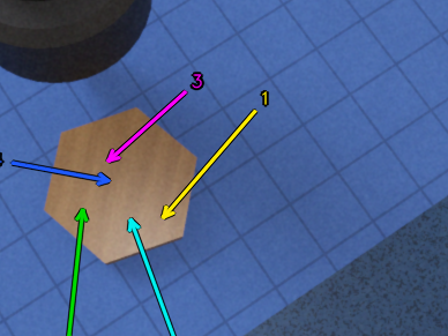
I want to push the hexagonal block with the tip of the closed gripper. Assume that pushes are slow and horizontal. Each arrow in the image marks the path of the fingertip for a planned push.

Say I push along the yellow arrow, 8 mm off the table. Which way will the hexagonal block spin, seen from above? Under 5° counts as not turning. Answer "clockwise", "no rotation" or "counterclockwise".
clockwise
